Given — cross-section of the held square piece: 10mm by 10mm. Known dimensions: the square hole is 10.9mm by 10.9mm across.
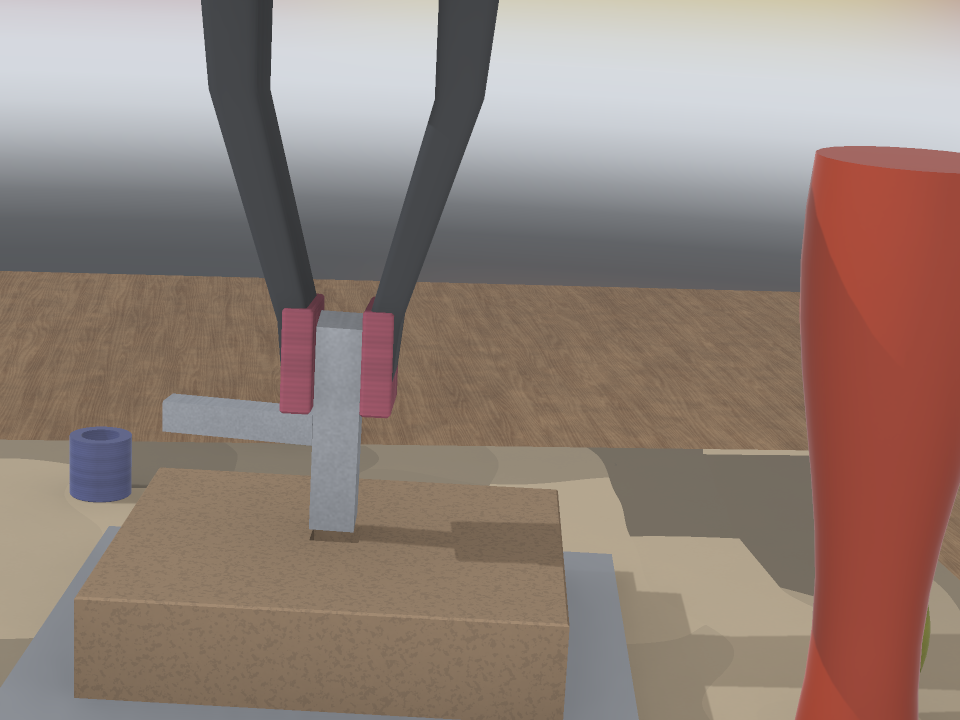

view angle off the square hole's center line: 70.7°
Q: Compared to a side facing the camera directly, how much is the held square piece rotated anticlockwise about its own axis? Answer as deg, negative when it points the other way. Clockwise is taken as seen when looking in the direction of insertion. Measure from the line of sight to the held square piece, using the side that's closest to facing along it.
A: -4.6
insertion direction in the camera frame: [-0.05, 0.97, 0.23]
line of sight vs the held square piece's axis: 62.2°
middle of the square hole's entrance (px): (336, 533)
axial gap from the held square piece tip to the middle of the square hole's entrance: 2 mm
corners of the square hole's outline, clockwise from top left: (314, 524), (362, 527), (358, 543), (309, 540)
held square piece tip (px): (333, 520)
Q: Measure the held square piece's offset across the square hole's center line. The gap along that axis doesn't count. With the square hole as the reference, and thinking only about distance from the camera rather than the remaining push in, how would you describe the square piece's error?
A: Further from the camera than the target
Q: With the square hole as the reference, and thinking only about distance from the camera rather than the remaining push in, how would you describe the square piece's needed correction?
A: Closer to the camera
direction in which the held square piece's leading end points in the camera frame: [-0.07, 0.92, 0.38]
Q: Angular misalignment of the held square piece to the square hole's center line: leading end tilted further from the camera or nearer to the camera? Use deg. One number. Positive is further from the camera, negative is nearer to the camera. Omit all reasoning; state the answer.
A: 8.9
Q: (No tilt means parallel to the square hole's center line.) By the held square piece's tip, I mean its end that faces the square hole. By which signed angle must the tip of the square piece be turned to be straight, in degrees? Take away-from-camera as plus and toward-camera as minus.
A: -8.9°
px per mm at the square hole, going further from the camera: 1.5
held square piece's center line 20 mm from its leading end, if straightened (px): (336, 435)
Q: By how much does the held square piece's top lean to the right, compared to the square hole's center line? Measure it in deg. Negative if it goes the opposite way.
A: 0.4
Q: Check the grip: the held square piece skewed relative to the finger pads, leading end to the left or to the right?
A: left
